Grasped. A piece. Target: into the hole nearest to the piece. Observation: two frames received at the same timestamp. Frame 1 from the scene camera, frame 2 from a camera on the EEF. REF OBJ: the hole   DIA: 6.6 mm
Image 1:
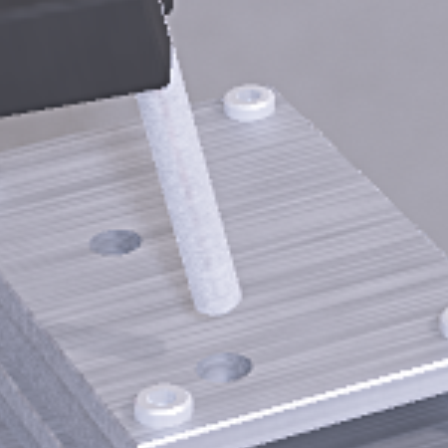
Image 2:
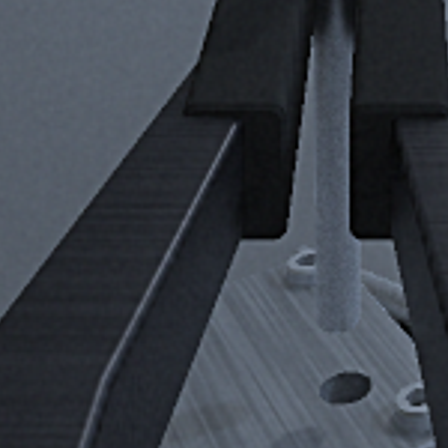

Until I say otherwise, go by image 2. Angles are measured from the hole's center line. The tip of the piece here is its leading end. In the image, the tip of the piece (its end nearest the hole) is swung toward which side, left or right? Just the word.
left
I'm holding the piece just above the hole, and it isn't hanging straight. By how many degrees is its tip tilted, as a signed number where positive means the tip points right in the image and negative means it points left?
-6.1°
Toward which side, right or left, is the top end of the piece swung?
right
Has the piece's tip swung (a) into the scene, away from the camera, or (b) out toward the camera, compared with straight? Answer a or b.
a
